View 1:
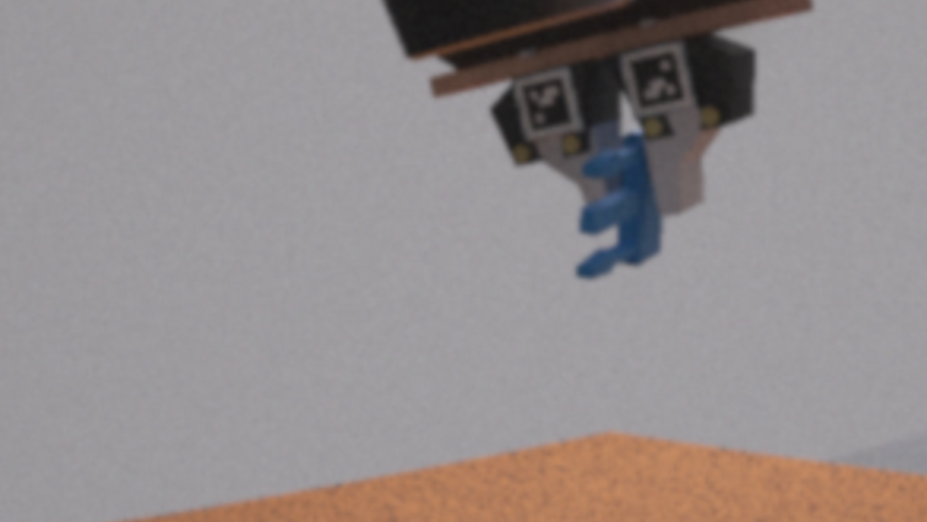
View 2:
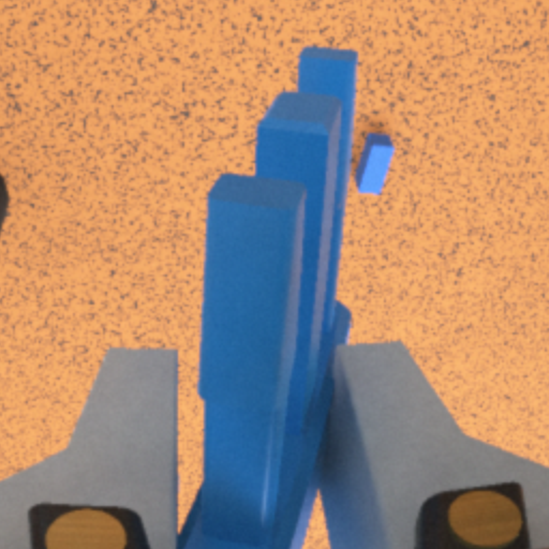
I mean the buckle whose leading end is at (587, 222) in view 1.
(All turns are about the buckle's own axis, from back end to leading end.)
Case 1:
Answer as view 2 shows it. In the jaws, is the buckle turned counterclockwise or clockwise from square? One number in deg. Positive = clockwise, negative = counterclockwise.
18

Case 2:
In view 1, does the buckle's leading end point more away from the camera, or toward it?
Toward
